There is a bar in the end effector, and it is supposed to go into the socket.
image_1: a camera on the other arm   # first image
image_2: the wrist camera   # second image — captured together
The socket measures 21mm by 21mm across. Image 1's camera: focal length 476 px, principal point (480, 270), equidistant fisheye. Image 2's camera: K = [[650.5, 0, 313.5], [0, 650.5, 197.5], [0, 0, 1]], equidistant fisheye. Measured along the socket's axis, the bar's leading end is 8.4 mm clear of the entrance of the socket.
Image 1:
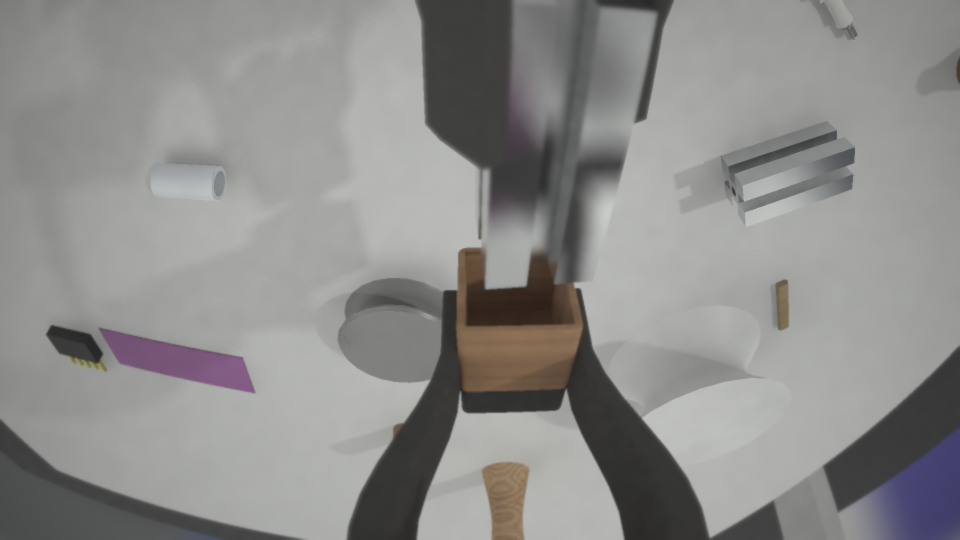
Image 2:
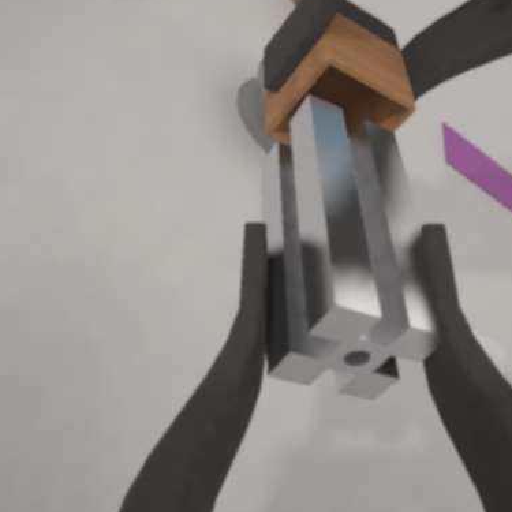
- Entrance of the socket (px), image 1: (516, 285)
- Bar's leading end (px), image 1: (530, 246)
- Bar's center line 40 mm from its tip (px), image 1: (553, 50)
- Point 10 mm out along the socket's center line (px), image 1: (519, 248)
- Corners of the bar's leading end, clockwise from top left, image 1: (474, 214), (568, 210), (592, 281), (485, 289)
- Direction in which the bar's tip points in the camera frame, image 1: [-0.01, 0.67, 0.74]
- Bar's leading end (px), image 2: (326, 149)
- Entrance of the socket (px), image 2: (340, 120)
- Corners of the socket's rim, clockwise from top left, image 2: (330, 64), (409, 109), (349, 169), (272, 131)
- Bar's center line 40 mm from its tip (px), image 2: (349, 306)
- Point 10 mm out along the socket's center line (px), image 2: (344, 152)
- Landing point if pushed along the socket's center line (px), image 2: (324, 123)
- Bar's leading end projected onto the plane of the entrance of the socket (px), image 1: (527, 276)

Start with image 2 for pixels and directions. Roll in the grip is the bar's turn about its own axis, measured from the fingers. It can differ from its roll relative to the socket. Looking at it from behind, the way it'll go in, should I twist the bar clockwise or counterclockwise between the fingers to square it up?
counterclockwise

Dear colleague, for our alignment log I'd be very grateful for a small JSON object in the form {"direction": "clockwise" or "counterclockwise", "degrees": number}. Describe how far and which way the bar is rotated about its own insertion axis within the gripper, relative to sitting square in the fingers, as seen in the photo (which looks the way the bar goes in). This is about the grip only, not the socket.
{"direction": "clockwise", "degrees": 29}

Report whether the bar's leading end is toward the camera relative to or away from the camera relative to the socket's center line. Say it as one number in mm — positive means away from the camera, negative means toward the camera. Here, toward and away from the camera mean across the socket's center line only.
0.3

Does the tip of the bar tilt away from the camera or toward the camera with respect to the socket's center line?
Away

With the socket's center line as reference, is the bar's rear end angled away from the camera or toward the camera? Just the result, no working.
Toward

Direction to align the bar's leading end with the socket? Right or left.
Right

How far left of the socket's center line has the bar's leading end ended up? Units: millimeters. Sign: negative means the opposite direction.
3.5

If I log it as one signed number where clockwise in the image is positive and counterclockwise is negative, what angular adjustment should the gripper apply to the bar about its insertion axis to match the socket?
5°

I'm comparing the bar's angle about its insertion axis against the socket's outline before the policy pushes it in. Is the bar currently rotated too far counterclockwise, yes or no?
Yes.
